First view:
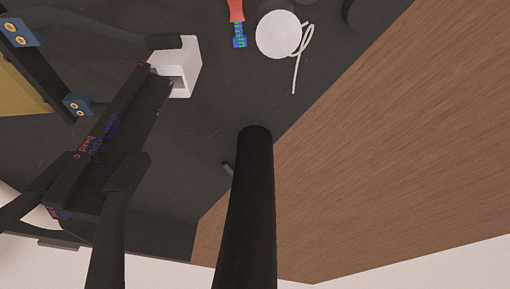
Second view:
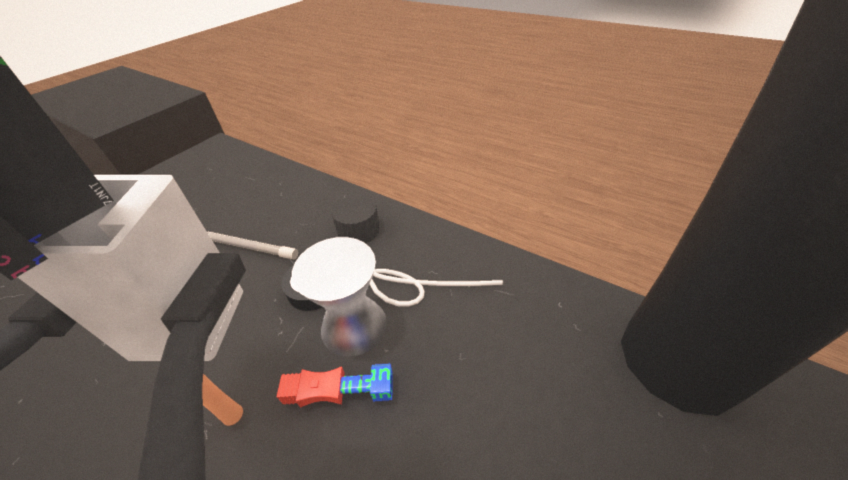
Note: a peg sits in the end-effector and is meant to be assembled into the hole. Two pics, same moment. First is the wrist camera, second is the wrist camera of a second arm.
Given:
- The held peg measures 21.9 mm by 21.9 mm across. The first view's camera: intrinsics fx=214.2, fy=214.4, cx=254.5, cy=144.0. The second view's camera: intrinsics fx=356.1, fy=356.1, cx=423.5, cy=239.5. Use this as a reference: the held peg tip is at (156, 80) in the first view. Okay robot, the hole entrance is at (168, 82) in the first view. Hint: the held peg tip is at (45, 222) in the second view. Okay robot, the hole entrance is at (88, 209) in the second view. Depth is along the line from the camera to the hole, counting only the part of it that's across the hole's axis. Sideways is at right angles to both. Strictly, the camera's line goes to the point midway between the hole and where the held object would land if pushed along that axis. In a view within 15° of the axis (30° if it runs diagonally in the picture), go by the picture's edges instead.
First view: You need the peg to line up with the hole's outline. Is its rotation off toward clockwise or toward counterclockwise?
It's off toward clockwise.
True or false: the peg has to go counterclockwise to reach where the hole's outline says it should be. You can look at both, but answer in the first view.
True.
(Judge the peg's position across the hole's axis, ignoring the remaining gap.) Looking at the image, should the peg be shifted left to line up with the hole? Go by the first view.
No
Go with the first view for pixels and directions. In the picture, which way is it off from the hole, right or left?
left
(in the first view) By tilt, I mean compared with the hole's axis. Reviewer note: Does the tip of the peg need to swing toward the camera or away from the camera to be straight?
The tip needs to swing 2° away from the camera.
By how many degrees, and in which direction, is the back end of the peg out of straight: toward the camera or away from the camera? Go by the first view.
2°, away from the camera
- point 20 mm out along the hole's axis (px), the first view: (159, 99)
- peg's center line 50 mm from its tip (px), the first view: (126, 134)
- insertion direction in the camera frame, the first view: [0.03, -0.75, 0.66]
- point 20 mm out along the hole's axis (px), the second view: (14, 127)
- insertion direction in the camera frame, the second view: [0.00, 0.69, 0.72]
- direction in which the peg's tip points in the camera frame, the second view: [-0.04, 0.68, 0.73]
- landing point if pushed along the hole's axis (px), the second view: (53, 229)
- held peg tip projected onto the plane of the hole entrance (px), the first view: (157, 78)
